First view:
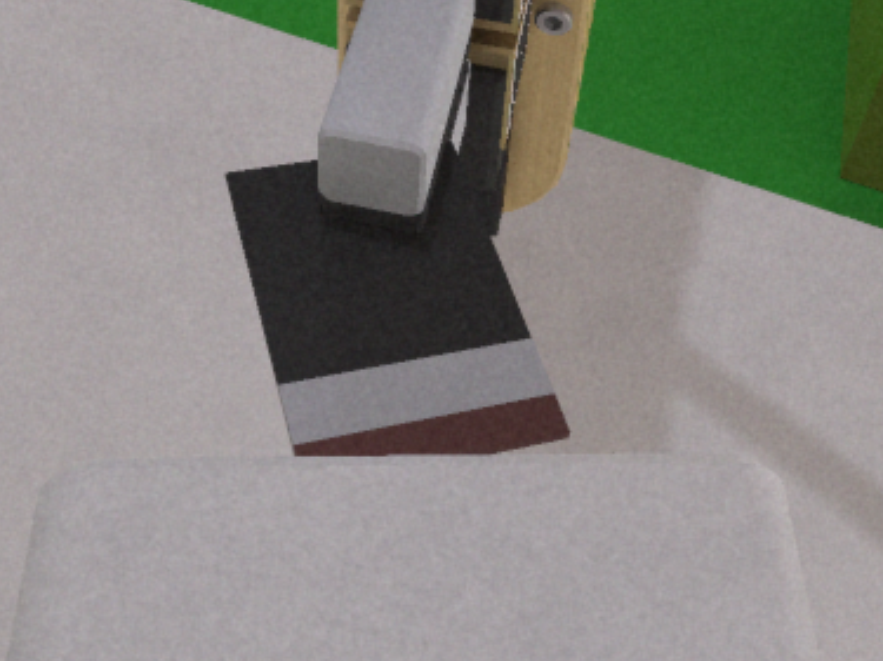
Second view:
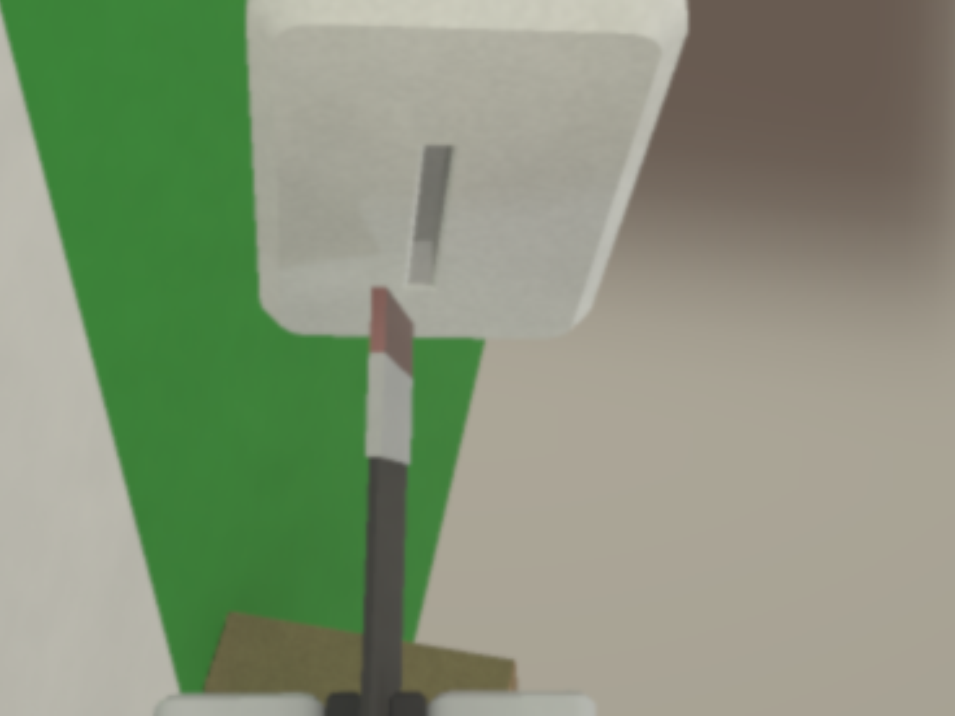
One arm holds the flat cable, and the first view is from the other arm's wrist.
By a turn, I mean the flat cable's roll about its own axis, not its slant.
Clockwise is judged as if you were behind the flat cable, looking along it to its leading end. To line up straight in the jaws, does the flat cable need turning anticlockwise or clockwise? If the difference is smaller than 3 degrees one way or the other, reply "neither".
Clockwise
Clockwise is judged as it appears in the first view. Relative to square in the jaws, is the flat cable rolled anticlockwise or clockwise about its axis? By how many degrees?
5 degrees clockwise
